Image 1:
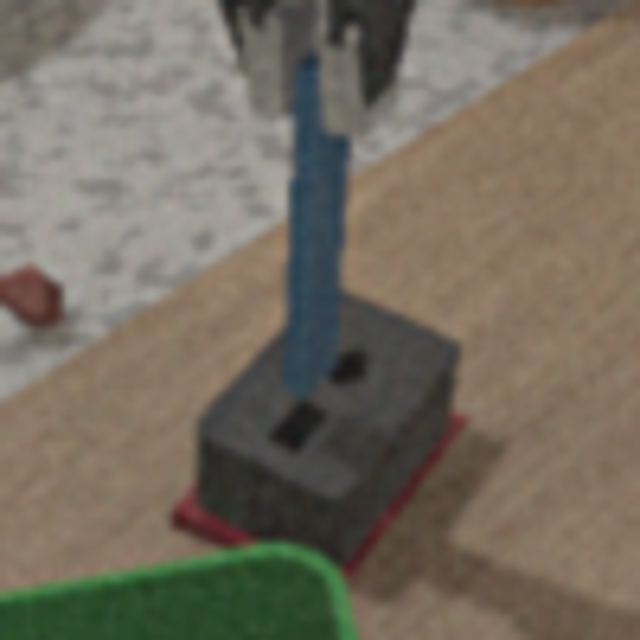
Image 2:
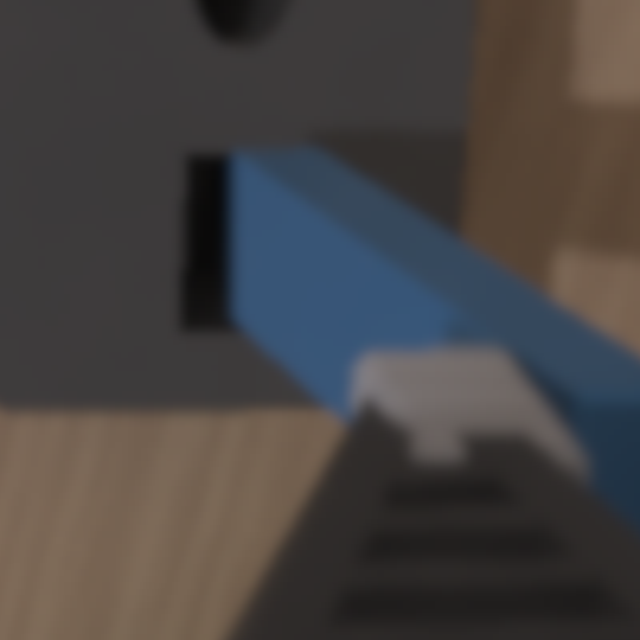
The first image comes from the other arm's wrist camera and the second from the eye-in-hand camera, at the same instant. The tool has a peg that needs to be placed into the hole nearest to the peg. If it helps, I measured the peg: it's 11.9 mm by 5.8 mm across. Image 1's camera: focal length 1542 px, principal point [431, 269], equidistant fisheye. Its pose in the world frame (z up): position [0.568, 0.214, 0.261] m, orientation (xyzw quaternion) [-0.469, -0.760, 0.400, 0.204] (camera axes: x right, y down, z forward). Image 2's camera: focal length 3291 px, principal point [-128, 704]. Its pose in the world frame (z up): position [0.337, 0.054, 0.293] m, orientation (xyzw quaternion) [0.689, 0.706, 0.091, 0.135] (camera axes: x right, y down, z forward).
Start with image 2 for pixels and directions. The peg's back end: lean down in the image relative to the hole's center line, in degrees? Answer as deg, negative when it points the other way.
0
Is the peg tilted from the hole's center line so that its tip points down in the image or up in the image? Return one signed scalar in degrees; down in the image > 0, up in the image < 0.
0
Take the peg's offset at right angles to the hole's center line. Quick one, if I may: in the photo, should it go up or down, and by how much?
Down, 3.0 mm
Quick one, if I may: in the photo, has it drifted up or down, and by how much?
Up, 3.0 mm
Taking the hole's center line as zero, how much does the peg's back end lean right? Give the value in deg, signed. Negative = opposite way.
-1
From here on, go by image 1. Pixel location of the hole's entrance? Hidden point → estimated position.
[298, 426]
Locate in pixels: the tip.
[309, 378]
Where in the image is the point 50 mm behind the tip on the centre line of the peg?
[319, 183]
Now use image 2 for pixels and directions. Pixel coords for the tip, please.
[272, 232]
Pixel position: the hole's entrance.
[231, 243]
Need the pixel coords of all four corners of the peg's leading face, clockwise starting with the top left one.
[240, 157], [307, 154], [304, 306], [238, 309]
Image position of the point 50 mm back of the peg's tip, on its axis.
[468, 386]
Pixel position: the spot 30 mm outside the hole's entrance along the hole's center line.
[331, 327]
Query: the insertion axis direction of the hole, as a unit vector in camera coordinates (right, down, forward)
[-0.12, -0.32, 0.94]
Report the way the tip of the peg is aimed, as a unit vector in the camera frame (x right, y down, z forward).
[-0.11, -0.31, 0.94]
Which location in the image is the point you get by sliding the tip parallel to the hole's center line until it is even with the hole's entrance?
[236, 203]
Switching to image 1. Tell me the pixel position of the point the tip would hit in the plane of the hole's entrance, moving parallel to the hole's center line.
[307, 417]
